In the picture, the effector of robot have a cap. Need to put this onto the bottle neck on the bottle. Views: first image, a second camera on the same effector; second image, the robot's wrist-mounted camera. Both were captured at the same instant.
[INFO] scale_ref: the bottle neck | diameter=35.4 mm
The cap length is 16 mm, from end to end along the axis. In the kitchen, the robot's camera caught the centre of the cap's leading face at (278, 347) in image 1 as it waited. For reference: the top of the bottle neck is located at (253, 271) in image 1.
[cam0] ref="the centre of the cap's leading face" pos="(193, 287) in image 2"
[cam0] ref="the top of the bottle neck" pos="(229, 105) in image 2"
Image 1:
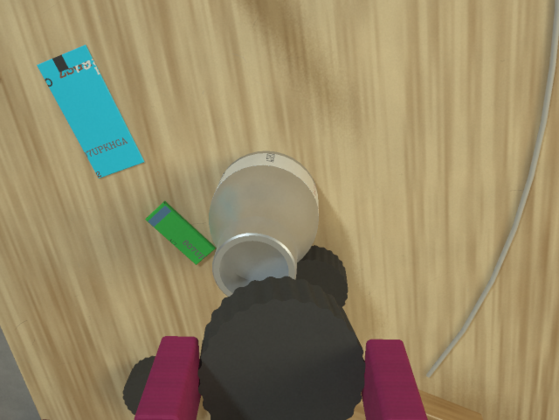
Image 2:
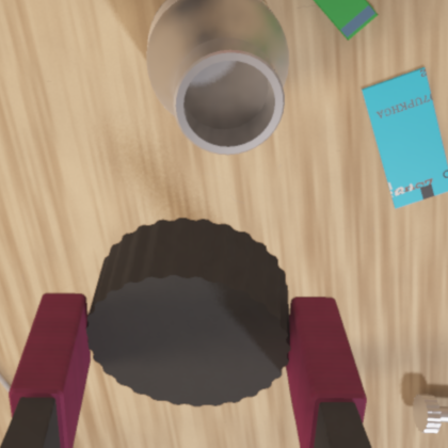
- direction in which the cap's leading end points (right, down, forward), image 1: [-0.08, -0.22, 0.97]
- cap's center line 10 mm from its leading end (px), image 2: (189, 323)
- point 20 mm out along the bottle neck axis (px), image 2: (235, 128)
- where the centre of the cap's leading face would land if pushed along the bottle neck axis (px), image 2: (184, 158)
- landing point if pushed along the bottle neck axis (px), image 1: (288, 233)
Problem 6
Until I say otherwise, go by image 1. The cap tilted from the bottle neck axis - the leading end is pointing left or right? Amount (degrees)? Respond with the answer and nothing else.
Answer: 6° left
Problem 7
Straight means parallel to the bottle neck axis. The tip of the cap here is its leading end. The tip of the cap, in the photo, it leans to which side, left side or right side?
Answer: left
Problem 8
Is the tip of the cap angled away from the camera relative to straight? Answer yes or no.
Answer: yes
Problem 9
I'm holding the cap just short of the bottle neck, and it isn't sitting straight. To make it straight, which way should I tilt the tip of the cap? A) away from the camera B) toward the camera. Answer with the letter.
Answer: B
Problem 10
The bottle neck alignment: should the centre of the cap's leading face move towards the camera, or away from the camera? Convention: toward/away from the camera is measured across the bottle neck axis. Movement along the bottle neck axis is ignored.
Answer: away
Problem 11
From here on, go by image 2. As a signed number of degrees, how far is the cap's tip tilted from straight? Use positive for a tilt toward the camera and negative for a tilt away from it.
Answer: +11°
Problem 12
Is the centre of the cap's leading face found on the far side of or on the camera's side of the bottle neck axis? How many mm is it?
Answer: 16.0 mm to the far side
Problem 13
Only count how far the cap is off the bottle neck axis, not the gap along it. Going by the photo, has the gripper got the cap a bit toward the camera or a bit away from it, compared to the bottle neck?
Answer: A bit away from the camera, 16.0 mm.
